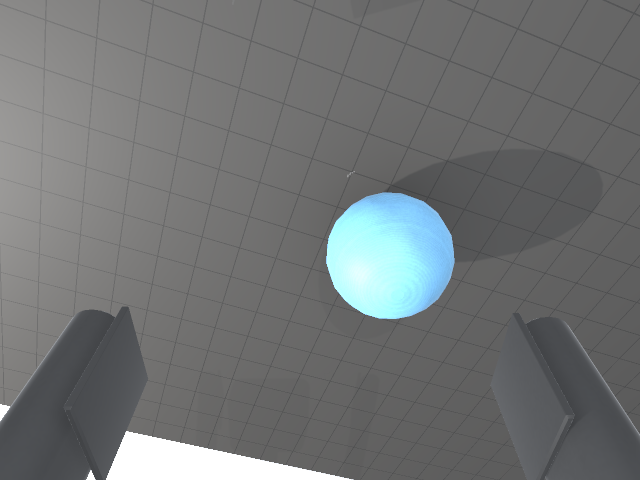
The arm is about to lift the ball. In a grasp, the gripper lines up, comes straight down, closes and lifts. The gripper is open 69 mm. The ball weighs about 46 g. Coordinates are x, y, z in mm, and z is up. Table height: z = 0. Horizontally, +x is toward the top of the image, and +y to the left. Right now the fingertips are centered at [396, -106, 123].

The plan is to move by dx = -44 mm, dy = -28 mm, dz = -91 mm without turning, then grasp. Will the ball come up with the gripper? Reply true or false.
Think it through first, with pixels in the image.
Open fingertips: [305, 262] and [474, 264]
Their height above the table: 32 mm
Way in: clear.
The fingers overlap it by 21 mm from their tips.
Width at the pads: 50 mm
Once gripped, the pads press on it about 10° from head-on.
Weight: about 46 g
Center of mass: [389, 255], 0 mm horizontally from the middle of where it's gripped
The pads can hold that.
Answer: true

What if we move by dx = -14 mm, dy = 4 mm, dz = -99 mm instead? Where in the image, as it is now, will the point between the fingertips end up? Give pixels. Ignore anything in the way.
[312, 188]

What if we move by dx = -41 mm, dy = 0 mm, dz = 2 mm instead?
[319, 479]

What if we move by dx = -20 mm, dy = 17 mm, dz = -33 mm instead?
[261, 313]

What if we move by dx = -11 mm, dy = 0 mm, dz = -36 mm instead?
[320, 279]
